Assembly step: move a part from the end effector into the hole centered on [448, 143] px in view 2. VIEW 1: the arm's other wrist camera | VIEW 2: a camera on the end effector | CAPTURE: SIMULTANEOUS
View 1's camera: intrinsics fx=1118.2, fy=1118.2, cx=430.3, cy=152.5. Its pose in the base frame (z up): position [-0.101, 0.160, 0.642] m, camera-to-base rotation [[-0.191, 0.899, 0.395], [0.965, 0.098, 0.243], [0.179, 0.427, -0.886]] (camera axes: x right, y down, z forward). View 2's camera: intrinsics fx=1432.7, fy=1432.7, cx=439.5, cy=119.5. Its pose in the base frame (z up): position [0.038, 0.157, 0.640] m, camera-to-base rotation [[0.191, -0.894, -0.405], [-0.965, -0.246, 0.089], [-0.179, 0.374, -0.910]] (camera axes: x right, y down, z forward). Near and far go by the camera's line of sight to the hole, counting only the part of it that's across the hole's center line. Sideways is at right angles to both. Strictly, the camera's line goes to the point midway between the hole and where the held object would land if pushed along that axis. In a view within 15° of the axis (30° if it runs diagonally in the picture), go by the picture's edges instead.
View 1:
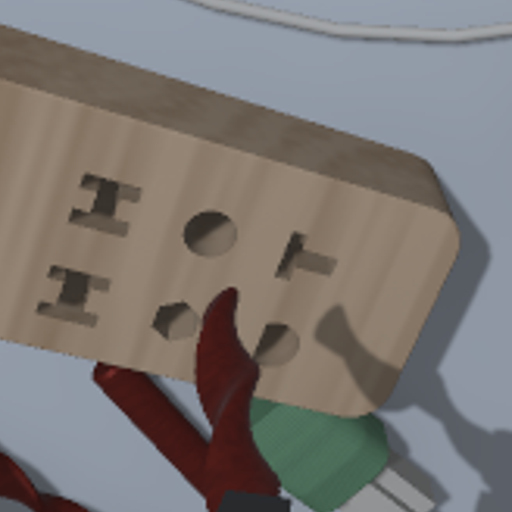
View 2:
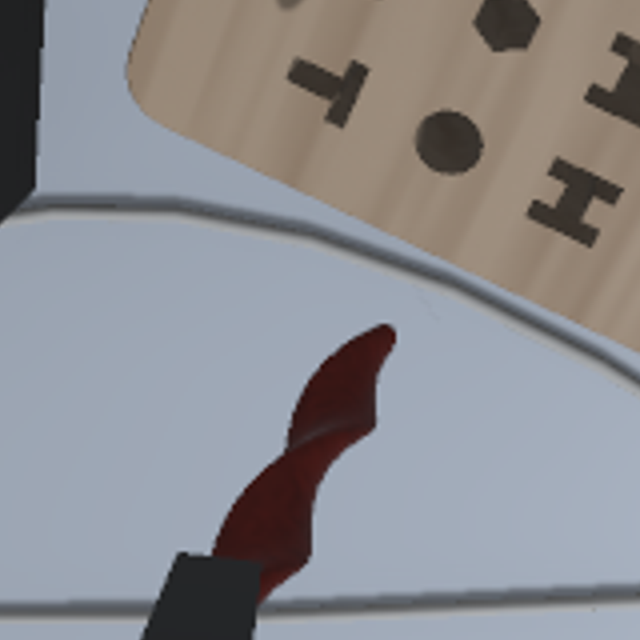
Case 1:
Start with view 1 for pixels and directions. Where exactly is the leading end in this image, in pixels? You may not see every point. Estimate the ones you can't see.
(220, 310)
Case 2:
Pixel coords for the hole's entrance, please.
(210, 234)
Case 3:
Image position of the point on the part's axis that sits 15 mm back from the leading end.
(230, 394)
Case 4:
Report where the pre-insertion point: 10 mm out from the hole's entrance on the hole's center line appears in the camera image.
(210, 272)
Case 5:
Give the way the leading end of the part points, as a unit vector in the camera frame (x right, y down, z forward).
[-0.24, -0.43, 0.87]
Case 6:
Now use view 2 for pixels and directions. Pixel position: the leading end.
(371, 350)
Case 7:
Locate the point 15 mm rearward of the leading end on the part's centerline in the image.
(317, 448)
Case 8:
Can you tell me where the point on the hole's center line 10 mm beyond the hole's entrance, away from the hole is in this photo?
(430, 182)
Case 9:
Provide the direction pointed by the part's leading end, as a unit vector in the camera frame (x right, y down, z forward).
[0.24, -0.36, 0.90]
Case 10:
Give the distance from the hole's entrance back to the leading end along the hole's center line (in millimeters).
29.9
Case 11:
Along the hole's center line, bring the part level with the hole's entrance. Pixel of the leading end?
(434, 203)
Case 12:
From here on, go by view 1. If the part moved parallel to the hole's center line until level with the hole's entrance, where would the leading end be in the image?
(217, 187)
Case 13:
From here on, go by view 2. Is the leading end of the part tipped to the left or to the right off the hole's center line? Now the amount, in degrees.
3° right
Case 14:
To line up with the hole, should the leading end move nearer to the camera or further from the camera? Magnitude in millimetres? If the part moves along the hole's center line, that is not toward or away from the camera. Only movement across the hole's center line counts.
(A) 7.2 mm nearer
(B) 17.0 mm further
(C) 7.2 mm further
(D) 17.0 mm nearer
A
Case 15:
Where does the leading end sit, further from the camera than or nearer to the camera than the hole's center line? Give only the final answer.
further
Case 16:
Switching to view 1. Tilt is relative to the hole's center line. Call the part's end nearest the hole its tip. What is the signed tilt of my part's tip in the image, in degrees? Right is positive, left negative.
-3°
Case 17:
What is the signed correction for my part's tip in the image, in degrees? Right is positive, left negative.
3°
